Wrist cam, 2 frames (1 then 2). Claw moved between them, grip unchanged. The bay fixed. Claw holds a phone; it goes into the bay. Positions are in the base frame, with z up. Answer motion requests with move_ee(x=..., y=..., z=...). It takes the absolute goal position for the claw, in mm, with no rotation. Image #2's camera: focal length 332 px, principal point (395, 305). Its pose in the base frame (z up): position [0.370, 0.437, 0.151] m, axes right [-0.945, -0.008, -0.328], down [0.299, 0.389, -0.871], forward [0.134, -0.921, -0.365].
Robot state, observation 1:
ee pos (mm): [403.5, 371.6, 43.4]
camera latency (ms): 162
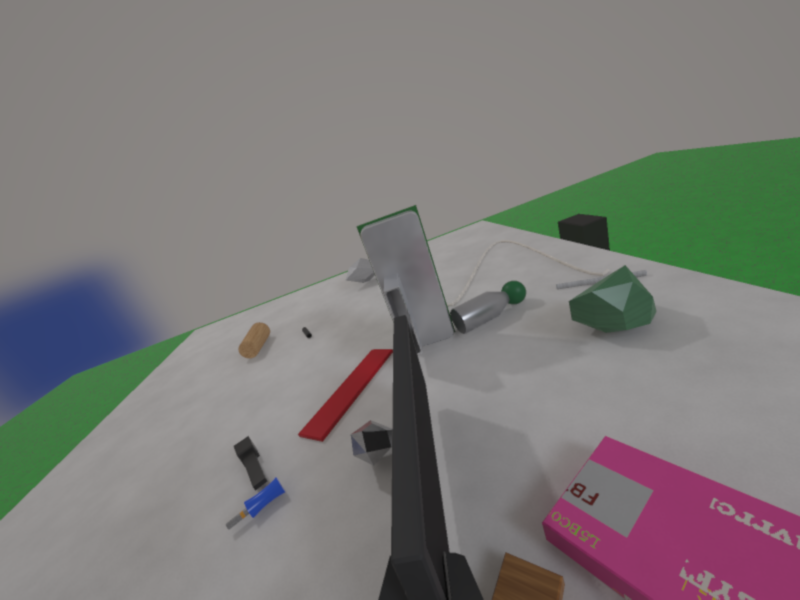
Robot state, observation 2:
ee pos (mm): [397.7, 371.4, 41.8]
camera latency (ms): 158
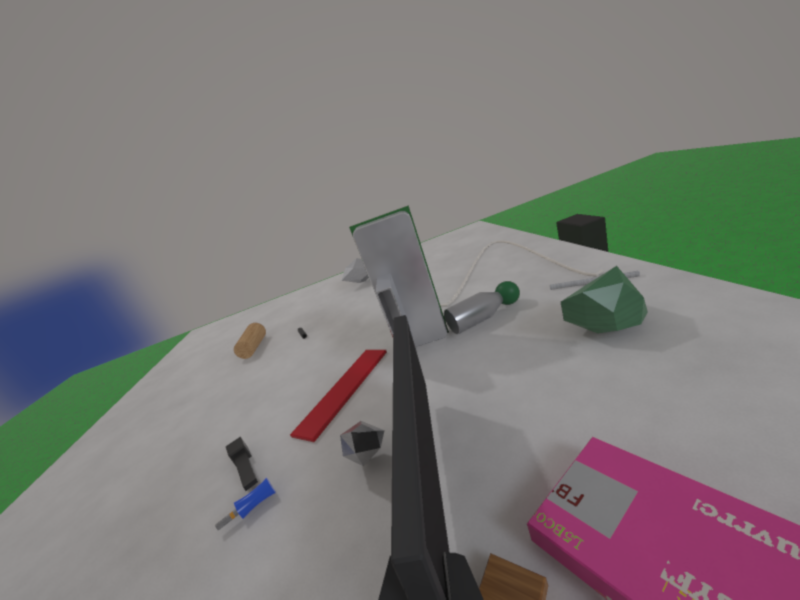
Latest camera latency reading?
158 ms
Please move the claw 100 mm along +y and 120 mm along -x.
move_ee(x=277.7, y=471.4, z=41.8)
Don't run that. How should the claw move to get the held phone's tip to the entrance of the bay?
move_ee(x=406.2, y=330.8, z=46.0)
